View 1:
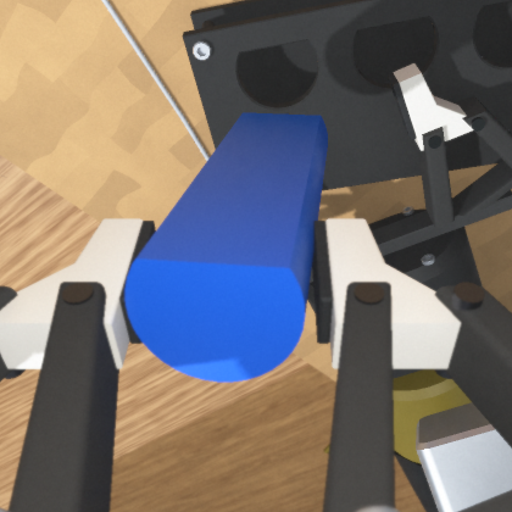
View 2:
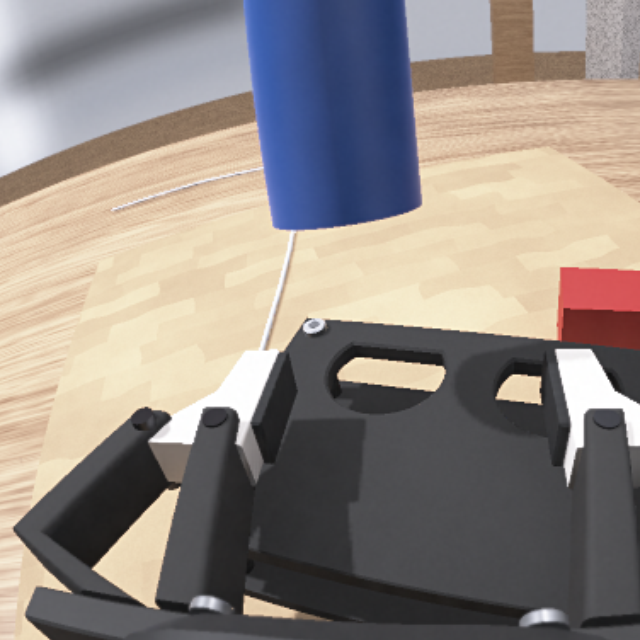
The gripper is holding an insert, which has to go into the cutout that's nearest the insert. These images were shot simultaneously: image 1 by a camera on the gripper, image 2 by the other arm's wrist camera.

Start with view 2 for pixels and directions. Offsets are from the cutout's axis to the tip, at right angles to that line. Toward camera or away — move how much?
4.0 mm away from the camera.
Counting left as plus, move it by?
-1.7 mm
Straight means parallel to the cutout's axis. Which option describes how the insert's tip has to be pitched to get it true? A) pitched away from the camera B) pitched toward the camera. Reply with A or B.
A
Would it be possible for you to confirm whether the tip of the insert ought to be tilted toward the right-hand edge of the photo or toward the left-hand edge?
It ought to be tilted toward the right-hand edge.
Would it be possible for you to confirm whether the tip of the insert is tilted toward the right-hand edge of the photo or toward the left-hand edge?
It is tilted toward the left-hand edge.
